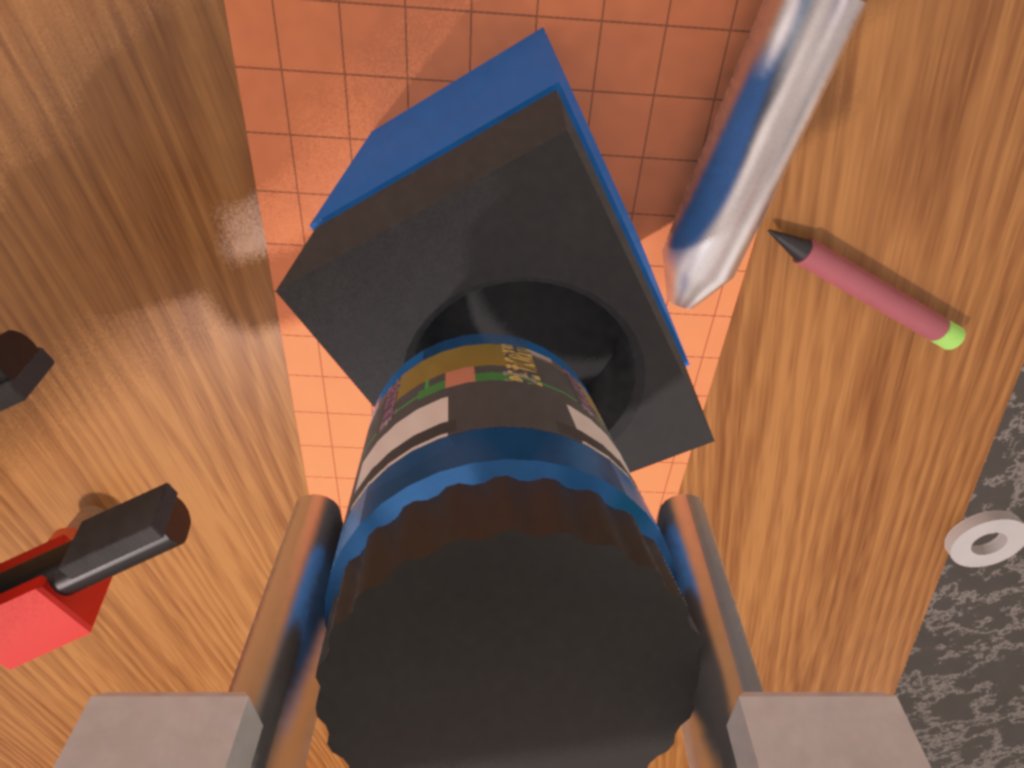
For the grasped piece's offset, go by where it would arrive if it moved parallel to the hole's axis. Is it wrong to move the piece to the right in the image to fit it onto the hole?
No
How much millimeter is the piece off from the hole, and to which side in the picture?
9.1 mm to the left
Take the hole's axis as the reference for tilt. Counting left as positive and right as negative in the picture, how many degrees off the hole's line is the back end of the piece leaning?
-5°
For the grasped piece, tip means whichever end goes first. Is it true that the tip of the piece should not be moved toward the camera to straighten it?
No
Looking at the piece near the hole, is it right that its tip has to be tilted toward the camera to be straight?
Yes
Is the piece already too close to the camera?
No
